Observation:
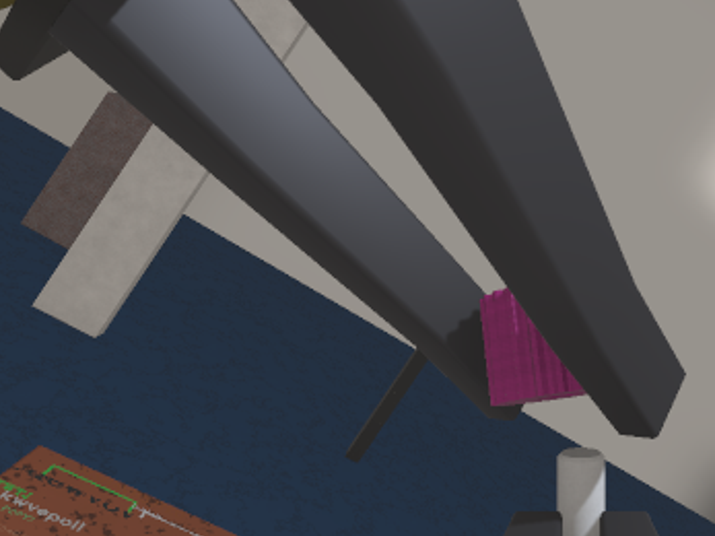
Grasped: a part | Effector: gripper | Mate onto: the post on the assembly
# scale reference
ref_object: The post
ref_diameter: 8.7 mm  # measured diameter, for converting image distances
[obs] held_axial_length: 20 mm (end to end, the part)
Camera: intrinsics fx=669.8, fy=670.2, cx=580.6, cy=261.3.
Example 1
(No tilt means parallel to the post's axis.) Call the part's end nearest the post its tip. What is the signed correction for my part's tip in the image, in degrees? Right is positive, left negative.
-8°
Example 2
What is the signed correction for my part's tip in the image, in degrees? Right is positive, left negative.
-8°
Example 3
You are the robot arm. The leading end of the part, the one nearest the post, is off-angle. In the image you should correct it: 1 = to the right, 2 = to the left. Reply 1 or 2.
2
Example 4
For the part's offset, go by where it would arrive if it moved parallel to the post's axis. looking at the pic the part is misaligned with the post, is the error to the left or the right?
to the left
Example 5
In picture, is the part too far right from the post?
No
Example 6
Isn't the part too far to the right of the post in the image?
No
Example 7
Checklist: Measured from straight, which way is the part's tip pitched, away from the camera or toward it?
The tip is pitched 12° toward the camera.
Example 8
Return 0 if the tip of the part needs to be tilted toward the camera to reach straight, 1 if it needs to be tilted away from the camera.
1
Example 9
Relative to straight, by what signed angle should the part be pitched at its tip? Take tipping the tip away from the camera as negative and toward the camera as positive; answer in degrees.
-12°
